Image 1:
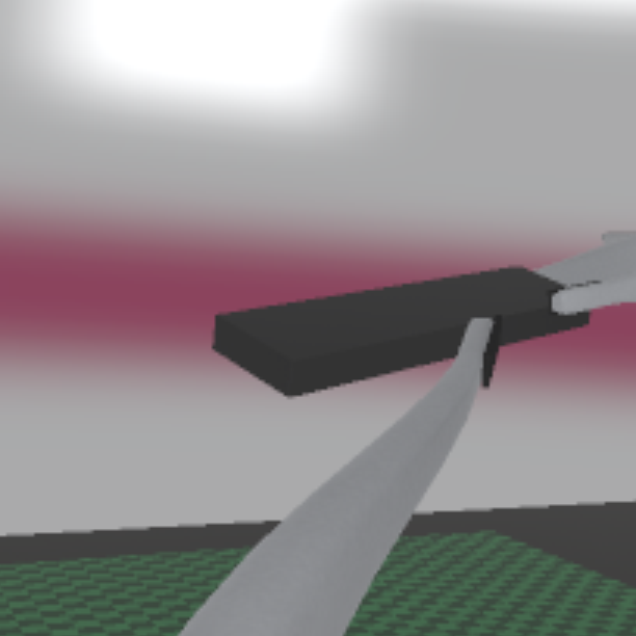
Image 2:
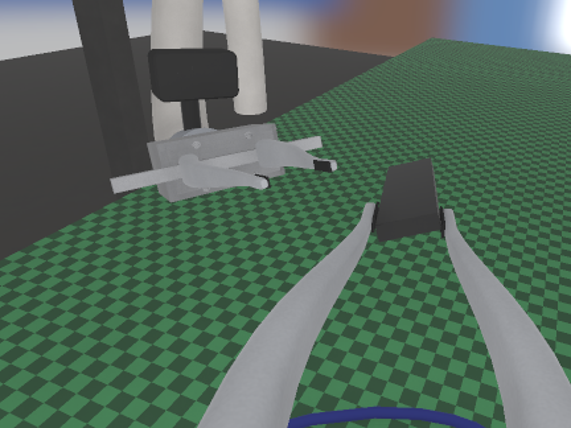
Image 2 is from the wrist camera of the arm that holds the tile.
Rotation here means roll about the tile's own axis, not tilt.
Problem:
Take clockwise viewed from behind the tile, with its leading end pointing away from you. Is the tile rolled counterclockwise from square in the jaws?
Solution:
yes
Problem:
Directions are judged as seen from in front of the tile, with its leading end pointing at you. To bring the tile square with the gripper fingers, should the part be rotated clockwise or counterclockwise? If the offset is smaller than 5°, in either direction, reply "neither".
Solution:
counterclockwise
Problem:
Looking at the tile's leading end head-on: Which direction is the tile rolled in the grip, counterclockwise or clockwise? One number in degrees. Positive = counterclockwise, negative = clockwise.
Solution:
-17
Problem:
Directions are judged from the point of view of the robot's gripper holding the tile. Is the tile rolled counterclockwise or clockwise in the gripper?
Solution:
counterclockwise
